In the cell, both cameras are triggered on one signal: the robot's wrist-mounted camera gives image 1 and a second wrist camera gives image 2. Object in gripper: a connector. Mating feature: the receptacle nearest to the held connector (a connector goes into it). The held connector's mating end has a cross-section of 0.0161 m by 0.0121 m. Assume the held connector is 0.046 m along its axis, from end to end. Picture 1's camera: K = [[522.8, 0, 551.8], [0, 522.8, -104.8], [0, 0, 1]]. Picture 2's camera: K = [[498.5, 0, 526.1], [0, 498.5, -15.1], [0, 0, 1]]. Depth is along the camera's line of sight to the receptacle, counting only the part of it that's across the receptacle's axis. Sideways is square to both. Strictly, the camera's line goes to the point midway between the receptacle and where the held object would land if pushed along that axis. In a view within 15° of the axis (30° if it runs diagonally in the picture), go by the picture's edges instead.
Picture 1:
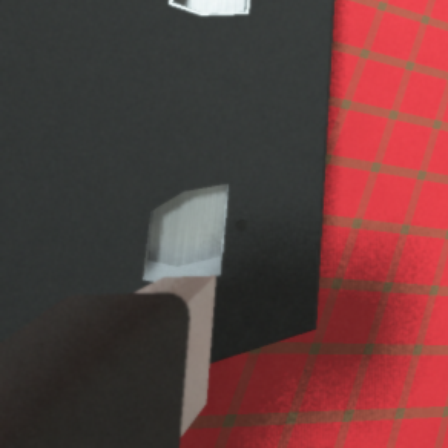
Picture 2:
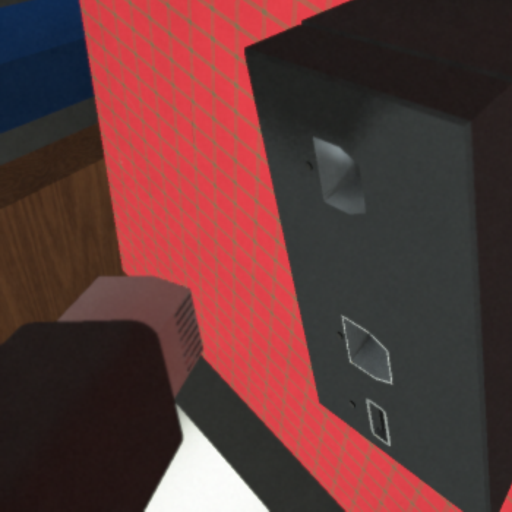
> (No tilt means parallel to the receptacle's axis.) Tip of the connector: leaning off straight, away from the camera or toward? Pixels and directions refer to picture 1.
Toward
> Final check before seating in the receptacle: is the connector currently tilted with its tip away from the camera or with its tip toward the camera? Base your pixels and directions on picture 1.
It is tilted with its tip 5° toward the camera.
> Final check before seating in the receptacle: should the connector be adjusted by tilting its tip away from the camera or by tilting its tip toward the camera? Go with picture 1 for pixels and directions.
It should be adjusted by tilting its tip 5° away from the camera.
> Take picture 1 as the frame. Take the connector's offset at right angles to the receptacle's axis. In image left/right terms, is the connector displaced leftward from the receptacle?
Yes
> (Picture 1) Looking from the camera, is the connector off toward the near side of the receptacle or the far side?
Far side
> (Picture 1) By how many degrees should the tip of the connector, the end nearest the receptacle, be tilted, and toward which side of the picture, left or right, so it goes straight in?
30° to the left
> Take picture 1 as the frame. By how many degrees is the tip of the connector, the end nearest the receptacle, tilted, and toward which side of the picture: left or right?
30° to the right
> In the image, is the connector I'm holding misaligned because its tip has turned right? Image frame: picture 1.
Yes
